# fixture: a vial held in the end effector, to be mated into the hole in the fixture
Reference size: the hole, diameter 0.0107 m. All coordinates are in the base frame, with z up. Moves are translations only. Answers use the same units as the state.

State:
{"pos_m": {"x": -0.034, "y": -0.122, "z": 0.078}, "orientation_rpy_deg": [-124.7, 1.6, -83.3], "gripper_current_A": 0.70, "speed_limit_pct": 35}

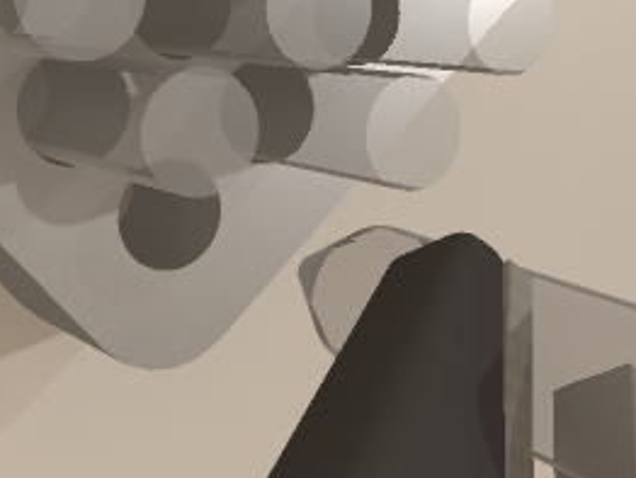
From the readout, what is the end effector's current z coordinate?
0.078
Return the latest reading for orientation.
[-124.7, 1.6, -83.3]
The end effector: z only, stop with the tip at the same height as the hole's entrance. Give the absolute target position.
{"x": -0.034, "y": -0.122, "z": 0.047}
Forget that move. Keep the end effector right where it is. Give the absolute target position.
{"x": -0.034, "y": -0.122, "z": 0.078}
